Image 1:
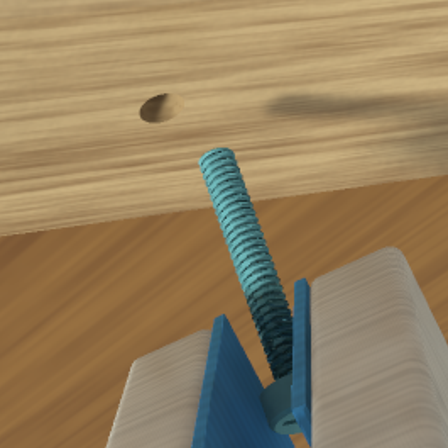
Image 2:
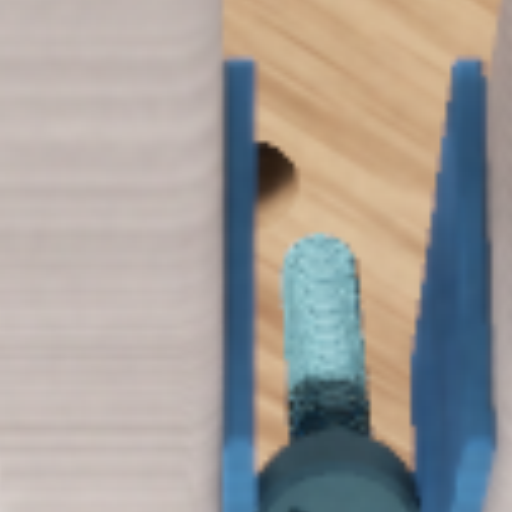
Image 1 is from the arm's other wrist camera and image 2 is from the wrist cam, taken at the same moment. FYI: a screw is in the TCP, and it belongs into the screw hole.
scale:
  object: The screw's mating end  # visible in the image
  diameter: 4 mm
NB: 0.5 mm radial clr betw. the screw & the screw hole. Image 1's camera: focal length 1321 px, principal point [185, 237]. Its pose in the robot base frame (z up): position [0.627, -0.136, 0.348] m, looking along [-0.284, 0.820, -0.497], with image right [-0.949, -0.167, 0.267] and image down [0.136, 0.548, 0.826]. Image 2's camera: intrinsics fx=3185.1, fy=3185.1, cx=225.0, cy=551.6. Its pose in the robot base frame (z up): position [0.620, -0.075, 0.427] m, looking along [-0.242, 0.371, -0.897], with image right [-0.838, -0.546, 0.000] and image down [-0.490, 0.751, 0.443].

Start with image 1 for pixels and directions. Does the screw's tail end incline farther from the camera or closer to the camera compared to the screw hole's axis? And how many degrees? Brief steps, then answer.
If it were straight, the screw would be seen about 57° from end-on
It's seen about 59° from end-on
Its tail end leans 59 - 57 = 2° farther from the camera, so its leading end points closer to the camera
So: farther, 2 degrees

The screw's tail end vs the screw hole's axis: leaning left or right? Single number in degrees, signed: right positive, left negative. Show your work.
Leading end at [215, 157]
20 mm back along its center line: [274, 322]
If it were straight, that would be at [272, 320]
The difference has a component of 1.2 px right
At about 10.23 px/mm, that's 1.2 / 10.23 = 0.1 mm
Its tail end leans asin(0.1 / 20) = 0° that way
So: 0

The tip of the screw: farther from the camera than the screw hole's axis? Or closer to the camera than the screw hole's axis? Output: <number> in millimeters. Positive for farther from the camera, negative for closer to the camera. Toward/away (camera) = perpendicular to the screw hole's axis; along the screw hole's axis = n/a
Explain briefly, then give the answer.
Image 1: leading end at [215, 157], screw hole at [161, 108]
Image 2: leading end at [319, 267], screw hole at [251, 185]
Let g be the gap along the axis, d the offset away from image 1's camera, and s the offset to the right in image 1
s ≈ 3.7 mm
In image 1 it looks 6.6 mm out along the axis: 0.81 g + 0.58 d - 0.01 s = 6.6
In image 2 it looks 4.3 mm out along the axis: 0.34 g + 0.92 d + 0.22 s = 4.3
Solving: g = 7.5 mm, d = 1.0 mm
So: +1.0
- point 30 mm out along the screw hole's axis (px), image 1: [242, 351]
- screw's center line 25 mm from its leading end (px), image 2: [333, 487]
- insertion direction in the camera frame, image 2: [0.00, -0.44, 0.90]
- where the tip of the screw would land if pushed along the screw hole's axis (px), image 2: [315, 217]
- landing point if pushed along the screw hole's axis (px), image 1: [196, 102]
